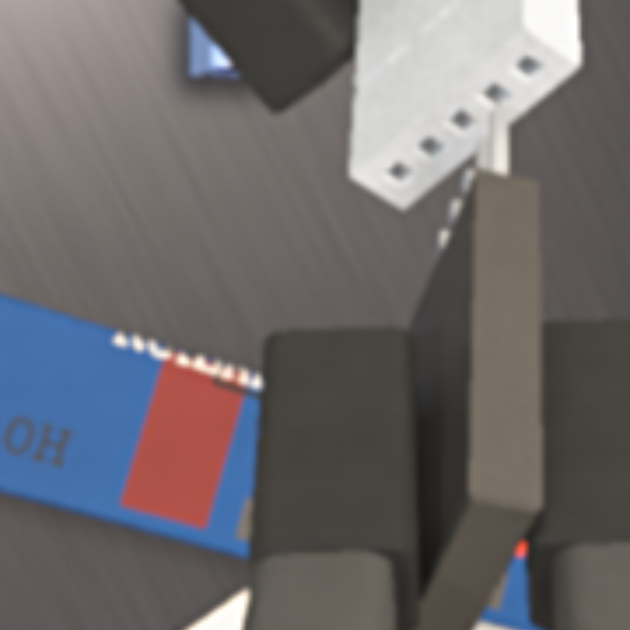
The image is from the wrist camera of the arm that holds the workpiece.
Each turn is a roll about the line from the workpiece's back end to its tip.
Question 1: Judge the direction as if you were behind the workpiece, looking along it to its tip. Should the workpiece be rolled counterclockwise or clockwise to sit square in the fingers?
Counterclockwise
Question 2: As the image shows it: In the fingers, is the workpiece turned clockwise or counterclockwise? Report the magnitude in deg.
Clockwise, 17.6 degrees
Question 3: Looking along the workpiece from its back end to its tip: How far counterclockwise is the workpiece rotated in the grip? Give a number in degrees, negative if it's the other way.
-17.6
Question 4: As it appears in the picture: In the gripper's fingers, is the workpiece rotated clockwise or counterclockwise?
Clockwise
